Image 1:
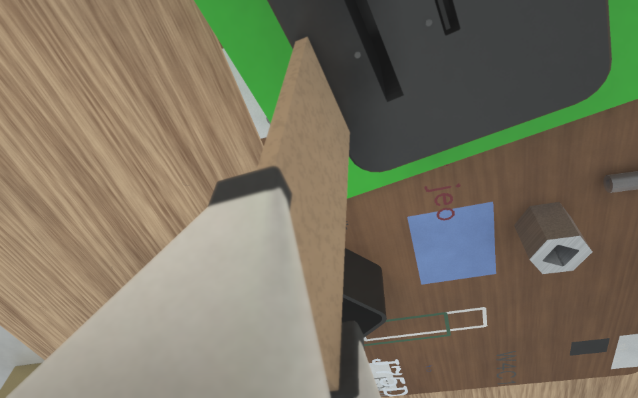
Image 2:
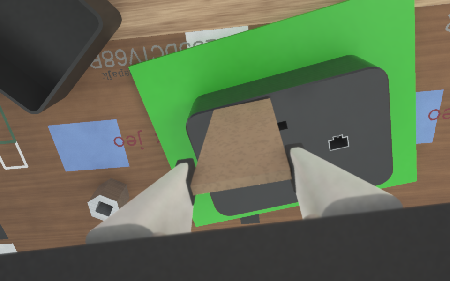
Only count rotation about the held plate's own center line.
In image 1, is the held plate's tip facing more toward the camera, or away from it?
away
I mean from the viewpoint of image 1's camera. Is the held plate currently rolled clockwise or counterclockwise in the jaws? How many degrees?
3 deg counterclockwise
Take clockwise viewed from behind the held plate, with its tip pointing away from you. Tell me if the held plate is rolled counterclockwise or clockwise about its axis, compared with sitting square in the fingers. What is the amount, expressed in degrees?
3 deg counterclockwise
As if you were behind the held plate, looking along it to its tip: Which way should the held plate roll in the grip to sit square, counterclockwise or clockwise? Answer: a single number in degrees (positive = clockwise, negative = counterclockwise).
3
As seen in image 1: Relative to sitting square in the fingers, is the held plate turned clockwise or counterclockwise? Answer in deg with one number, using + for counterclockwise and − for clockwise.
3
